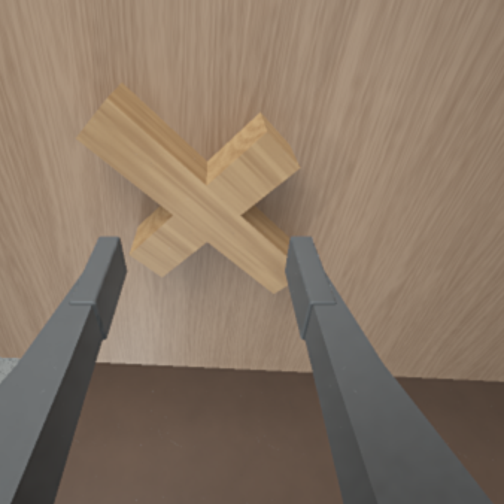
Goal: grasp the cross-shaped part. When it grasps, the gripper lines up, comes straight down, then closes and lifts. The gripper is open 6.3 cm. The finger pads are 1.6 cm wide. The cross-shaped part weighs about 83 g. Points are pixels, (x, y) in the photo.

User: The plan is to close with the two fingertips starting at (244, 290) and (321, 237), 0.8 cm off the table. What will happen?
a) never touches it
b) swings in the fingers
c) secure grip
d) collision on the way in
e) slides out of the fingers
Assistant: c
